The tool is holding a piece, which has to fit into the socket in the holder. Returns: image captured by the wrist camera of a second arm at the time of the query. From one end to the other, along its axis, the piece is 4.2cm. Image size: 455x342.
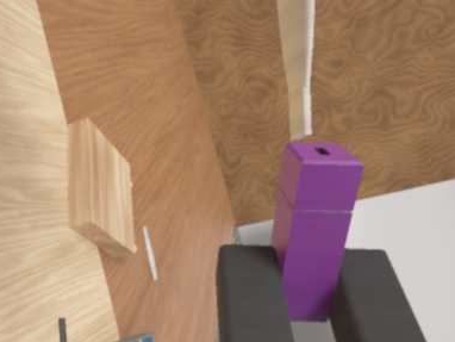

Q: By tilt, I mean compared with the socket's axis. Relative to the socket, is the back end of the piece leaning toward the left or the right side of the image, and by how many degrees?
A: Toward the left side, 12 degrees
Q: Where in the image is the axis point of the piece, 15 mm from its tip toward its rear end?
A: (295, 8)
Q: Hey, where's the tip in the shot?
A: (300, 137)
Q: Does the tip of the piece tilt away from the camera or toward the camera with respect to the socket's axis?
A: toward
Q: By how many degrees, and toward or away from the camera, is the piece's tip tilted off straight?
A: 19 degrees, toward the camera.
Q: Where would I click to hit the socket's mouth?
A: (322, 151)
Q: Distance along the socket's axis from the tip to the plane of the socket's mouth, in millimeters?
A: 2.5 mm
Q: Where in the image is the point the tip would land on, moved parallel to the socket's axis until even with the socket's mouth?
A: (297, 158)
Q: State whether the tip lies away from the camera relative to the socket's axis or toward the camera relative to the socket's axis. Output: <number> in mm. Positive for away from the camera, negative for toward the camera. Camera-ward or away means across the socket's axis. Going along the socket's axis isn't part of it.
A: -5.3
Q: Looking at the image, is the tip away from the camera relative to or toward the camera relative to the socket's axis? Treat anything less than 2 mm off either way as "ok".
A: toward
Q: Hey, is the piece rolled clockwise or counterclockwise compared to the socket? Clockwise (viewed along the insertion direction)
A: counterclockwise
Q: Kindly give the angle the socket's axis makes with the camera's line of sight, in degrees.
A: 78 degrees
